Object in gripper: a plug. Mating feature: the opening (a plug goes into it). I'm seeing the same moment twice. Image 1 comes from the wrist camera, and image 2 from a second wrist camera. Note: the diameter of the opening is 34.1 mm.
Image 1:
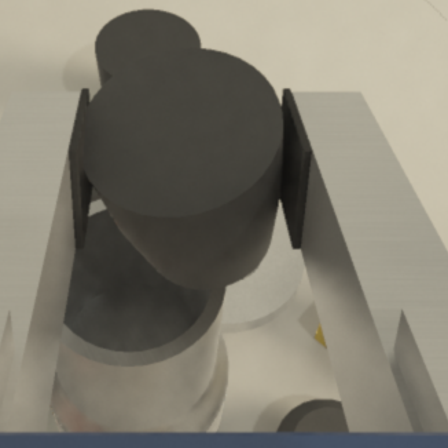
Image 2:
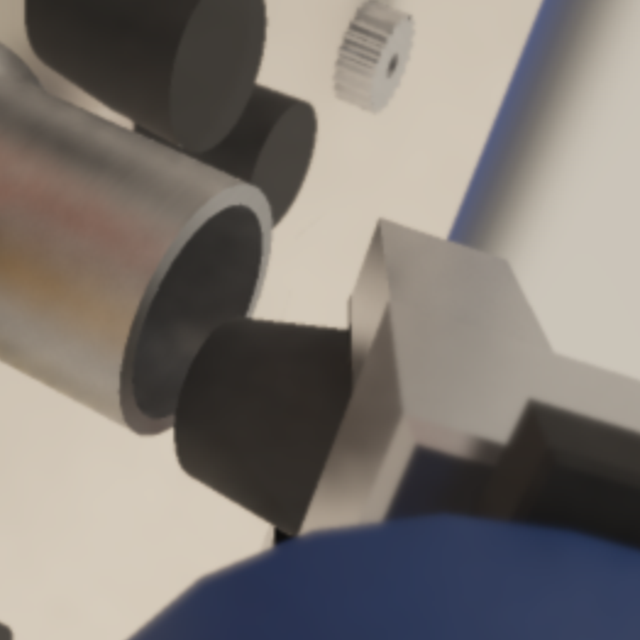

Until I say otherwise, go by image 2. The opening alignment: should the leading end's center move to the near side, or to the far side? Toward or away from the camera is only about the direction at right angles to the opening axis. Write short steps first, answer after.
Image 2: leading end at [222, 398], opening at [202, 315]
Image 1: leading end at [207, 229], opening at [130, 273]
Let g be the gap along the axis, d the offset away from image 2's camera, and s the offset downward in image 2
s ≈ 10.2 mm
In image 2 it looks 8.7 mm out along the axis: 0.92 g + 0.38 d - 0.02 s = 8.7
In image 1 it looks 8.1 mm out along the axis: 0.48 g + 0.74 d - 0.47 s = 8.1
Solving: g = 3.4 mm, d = 15.2 mm
So: near side
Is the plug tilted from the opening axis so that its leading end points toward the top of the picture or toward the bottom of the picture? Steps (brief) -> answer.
Leading end at [222, 398]
20 mm back along its center line: [331, 435]
If it were straight, that would be at [328, 453]
The difference has a component of 17.6 px toward the top of the picture
At about 6.32 px/mm, that's 17.6 / 6.32 = 2.8 mm
Its back end leans asin(2.8 / 20) = 8° that way, so its leading end points toward the bottom of the picture
So: down
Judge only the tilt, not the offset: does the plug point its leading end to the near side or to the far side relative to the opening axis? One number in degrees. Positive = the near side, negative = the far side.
-8
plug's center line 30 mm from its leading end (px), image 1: [184, 149]
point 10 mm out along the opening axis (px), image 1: [129, 249]
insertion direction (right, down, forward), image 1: [0.00, 0.60, 0.80]
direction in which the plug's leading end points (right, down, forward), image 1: [0.18, 0.55, 0.82]
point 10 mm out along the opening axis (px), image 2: [260, 344]
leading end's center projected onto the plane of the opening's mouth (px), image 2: [205, 390]
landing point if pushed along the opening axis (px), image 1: [206, 237]
